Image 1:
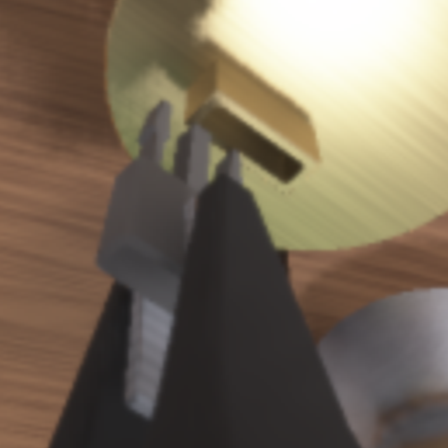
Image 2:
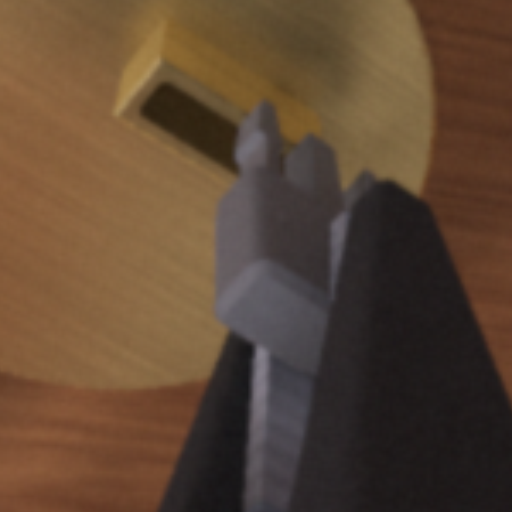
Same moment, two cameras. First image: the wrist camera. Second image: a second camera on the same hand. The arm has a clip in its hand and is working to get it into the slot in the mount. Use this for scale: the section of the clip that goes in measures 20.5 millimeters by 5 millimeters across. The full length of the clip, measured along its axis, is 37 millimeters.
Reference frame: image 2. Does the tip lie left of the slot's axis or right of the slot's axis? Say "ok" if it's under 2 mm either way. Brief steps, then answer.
Tip at (309, 152), slot at (220, 140)
Gap along the axis ≈ 0.3 mm
Pushed straight in, it lands at (308, 151)
Its miss has a component of 88.1 px right
Scale that way ≈ 8.08 px/mm
Offset = 88.1 / 8.08 = 10.9 mm
=> right
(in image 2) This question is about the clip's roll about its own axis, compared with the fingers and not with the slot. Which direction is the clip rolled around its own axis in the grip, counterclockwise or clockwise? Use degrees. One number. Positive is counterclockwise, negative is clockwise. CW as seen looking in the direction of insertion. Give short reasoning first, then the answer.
Across its tip, its midline runs from (296, 166) to (321, 137)
Square in the fingers, that would run from (296, 166) to (321, 137)
So it's rolled about 0°
=> 0
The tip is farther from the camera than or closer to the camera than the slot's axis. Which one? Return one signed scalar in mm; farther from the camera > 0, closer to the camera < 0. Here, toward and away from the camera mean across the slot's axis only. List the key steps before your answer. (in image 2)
Image 2: tip at (309, 152), slot at (220, 140)
Image 1: tip at (194, 135), slot at (253, 145)
Let g be the gap along the axis, d the offset away from image 2's camera, and s the offset to the right in image 2
s ≈ 10.9 mm
In image 2 it looks 1.1 mm out along the axis: 0.52 g + 0.85 d - 0.07 s = 1.1
In image 1 it looks -2.3 mm out along the axis: 0.58 g - 0.81 d - 0.07 s = -2.3
Solving: g = 0.2 mm, d = 2.1 mm
=> +2.1
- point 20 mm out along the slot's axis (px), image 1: (257, 219)
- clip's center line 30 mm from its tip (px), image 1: (180, 259)
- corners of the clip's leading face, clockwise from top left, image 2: (263, 98), (377, 175), (352, 203), (238, 127)
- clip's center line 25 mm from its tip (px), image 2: (326, 275)
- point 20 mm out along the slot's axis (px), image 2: (215, 239)
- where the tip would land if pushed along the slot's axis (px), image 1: (194, 134)
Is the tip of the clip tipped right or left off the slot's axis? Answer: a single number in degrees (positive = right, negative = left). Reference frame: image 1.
+1
